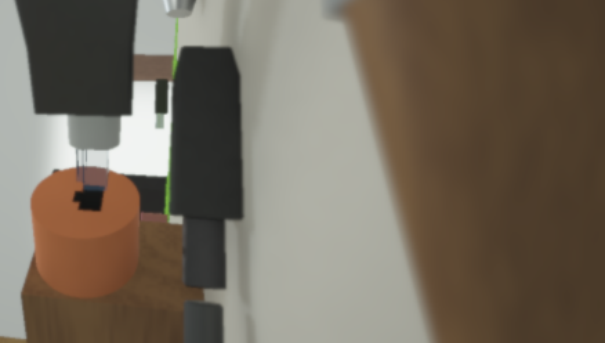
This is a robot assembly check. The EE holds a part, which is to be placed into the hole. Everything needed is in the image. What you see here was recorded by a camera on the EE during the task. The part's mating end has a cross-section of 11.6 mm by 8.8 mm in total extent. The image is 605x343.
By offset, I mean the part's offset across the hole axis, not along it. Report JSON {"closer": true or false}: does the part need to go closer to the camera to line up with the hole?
{"closer": false}
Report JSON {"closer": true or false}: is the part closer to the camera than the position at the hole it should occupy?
{"closer": true}
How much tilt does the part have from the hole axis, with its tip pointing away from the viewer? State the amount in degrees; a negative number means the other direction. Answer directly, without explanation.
0.6
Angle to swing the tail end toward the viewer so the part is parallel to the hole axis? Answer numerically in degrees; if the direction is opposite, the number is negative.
-0.6
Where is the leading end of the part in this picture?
(96, 177)
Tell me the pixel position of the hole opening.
(91, 197)
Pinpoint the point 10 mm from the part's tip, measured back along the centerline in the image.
(96, 149)
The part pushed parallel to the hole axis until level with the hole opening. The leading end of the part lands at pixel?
(97, 203)
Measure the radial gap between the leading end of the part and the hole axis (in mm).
3.0
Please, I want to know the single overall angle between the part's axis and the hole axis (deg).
0.6
